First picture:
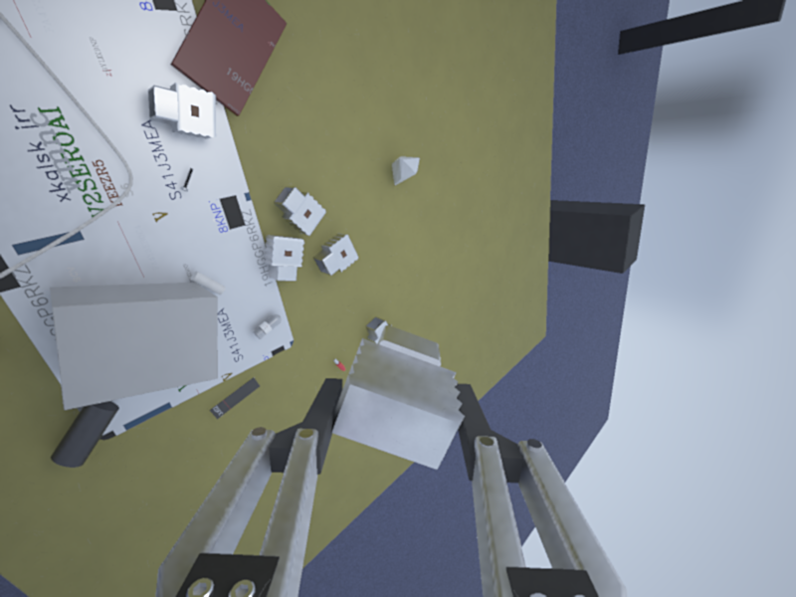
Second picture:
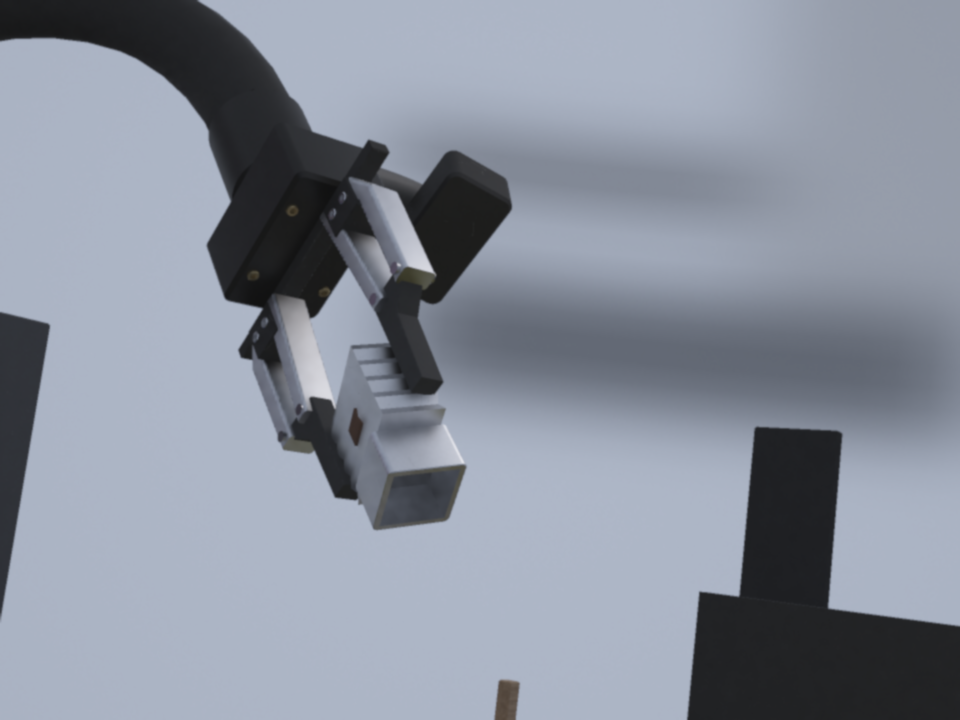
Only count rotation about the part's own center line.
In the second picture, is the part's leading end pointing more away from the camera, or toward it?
toward

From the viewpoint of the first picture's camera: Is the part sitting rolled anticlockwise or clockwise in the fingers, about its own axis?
clockwise

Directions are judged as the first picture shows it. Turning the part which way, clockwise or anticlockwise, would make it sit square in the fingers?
anticlockwise

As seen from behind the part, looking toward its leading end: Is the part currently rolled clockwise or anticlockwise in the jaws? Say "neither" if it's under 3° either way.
clockwise
